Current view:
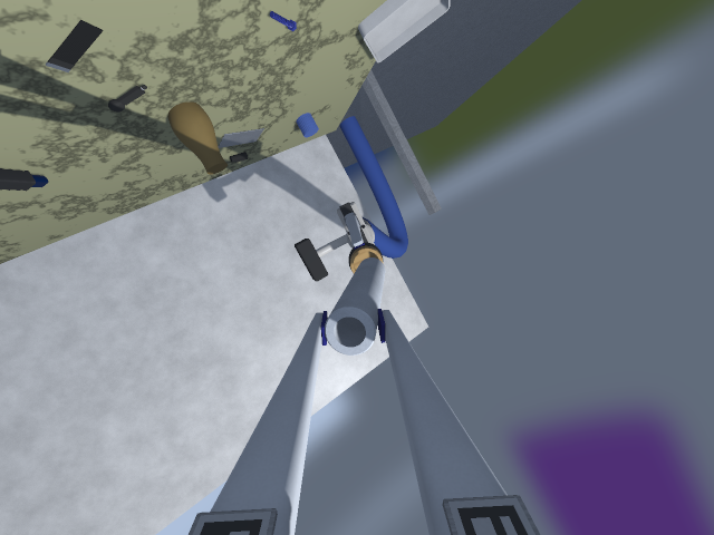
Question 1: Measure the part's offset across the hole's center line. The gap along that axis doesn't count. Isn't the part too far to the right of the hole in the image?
Yes

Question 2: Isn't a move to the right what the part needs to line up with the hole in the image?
No

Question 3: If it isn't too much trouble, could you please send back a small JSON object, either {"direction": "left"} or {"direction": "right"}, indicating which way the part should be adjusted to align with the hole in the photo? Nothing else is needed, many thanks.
{"direction": "left"}

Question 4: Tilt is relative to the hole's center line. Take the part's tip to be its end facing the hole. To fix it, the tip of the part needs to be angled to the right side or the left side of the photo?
It needs to be angled to the left side.

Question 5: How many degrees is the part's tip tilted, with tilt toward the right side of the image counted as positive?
8°

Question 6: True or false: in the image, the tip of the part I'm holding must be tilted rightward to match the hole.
False

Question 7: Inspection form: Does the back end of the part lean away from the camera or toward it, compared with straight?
The back end leans 5° toward the camera.

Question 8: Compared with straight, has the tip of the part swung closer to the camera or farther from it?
farther

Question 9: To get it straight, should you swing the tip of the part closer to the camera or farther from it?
closer
